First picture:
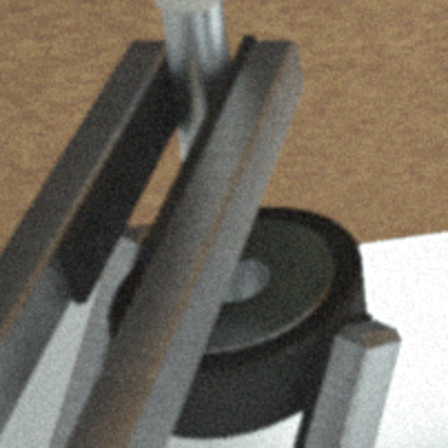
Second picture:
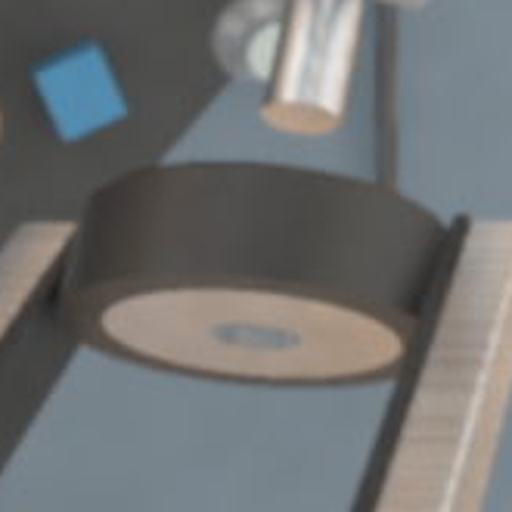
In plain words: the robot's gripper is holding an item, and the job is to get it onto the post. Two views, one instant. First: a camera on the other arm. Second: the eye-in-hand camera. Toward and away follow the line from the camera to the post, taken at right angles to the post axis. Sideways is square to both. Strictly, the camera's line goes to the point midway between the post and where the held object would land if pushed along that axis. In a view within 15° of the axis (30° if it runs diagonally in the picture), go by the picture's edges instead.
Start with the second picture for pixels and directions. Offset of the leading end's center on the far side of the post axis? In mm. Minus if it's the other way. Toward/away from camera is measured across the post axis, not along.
3.1
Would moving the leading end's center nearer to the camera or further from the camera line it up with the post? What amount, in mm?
3.1 mm nearer
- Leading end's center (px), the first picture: (239, 280)
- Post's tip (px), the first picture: (221, 232)
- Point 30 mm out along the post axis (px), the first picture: (243, 397)
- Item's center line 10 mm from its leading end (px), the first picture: (246, 334)
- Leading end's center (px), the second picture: (277, 228)
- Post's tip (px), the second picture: (300, 117)
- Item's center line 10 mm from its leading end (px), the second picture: (257, 325)
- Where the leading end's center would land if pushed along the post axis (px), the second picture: (297, 129)
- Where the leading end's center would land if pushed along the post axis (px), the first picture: (231, 218)
